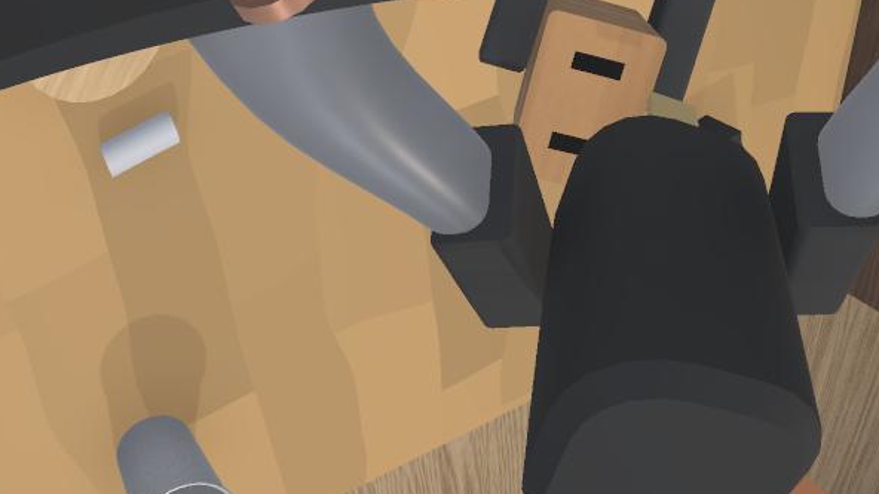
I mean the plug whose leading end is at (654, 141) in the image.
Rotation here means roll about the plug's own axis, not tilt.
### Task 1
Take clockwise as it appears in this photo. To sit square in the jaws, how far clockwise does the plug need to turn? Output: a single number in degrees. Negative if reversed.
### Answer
-23
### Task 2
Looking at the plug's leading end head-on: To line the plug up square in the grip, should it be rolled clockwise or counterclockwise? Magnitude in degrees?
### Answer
Clockwise, 23°
